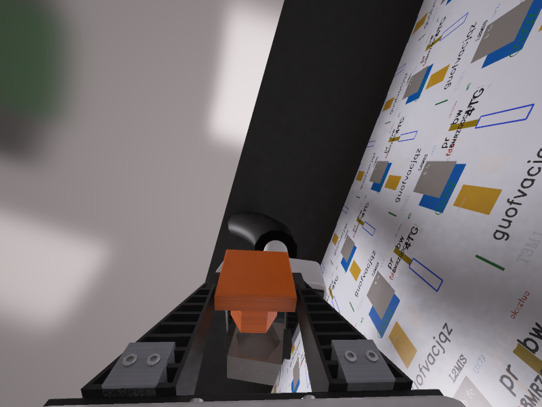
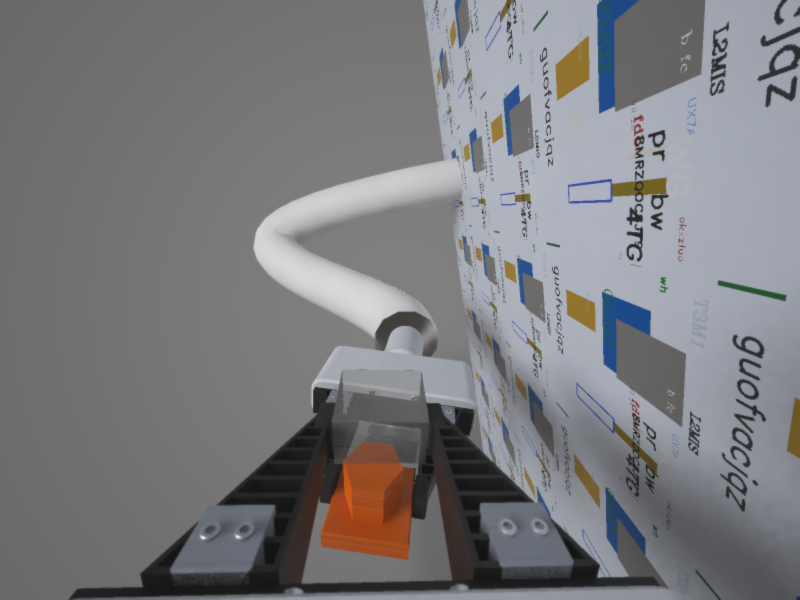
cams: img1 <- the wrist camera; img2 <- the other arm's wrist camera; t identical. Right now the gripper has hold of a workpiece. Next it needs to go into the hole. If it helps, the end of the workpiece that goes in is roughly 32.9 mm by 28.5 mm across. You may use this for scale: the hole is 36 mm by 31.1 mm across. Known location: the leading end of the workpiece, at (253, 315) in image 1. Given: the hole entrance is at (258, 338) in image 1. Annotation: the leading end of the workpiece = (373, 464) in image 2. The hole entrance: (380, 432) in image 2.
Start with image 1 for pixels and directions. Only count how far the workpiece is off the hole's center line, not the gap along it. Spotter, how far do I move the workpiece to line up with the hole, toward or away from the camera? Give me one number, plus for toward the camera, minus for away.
-5.9 mm
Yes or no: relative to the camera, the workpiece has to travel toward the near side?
No
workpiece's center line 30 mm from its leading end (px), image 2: (372, 500)
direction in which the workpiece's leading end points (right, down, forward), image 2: [0.04, -0.91, -0.42]
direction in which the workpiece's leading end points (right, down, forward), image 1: [-0.08, 0.93, 0.35]
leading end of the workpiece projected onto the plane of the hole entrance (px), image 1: (251, 345)
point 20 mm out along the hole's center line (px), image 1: (259, 319)
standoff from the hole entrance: 30.1 mm
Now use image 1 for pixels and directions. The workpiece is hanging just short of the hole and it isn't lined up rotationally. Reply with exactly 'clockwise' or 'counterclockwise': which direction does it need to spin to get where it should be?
clockwise
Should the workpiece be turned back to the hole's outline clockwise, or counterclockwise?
clockwise
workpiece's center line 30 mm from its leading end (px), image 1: (256, 280)
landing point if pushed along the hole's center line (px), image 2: (373, 422)
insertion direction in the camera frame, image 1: [-0.08, 0.93, 0.35]
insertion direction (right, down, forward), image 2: [0.04, -0.91, -0.42]
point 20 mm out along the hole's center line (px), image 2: (380, 461)
